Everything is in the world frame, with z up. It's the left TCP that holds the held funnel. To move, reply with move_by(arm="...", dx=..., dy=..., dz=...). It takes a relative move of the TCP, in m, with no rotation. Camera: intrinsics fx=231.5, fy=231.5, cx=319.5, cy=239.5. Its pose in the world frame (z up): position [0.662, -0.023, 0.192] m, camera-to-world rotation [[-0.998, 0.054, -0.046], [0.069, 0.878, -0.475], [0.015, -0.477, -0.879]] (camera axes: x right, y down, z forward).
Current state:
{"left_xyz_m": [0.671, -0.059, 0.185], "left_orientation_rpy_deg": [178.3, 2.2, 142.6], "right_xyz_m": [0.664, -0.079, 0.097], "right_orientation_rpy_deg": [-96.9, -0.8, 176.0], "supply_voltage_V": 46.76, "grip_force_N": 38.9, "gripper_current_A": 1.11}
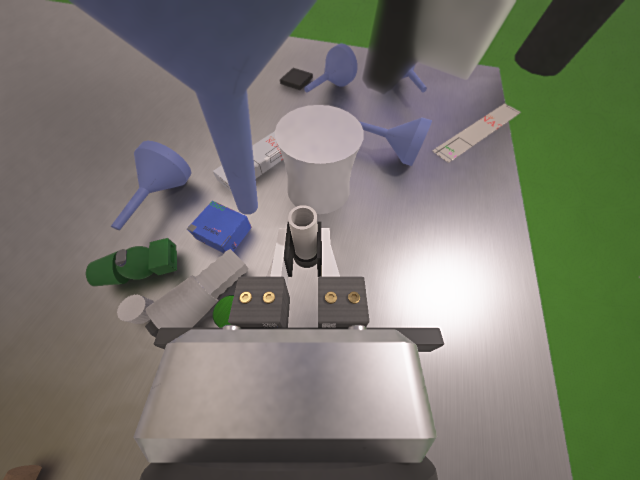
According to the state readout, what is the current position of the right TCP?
[0.664, -0.079, 0.097]
